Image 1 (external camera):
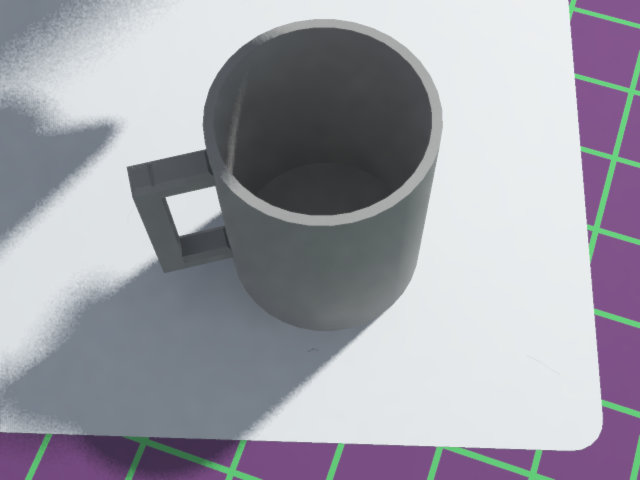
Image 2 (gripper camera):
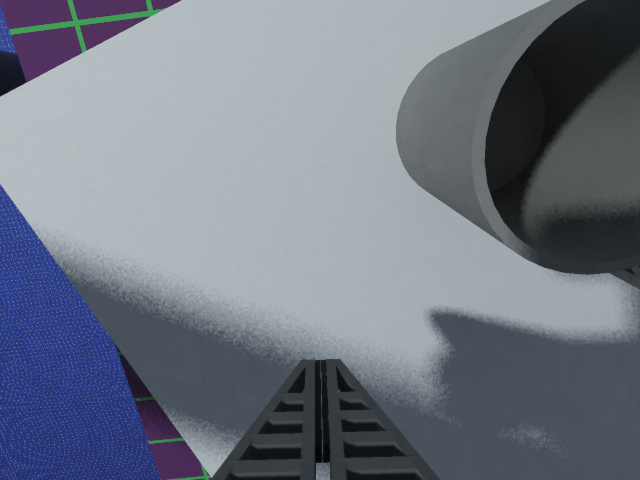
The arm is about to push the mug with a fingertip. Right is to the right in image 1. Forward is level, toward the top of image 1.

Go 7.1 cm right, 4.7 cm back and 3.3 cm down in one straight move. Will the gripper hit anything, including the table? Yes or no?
No
